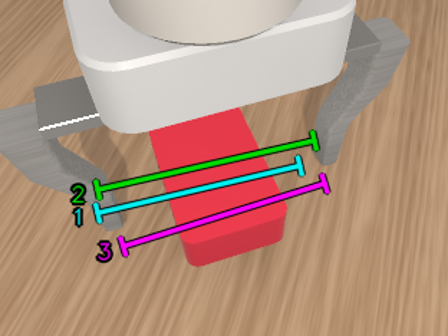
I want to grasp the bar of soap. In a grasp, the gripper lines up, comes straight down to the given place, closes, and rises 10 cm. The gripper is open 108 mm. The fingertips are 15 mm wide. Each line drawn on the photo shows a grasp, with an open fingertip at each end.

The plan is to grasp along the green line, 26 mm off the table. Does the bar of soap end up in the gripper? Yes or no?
No
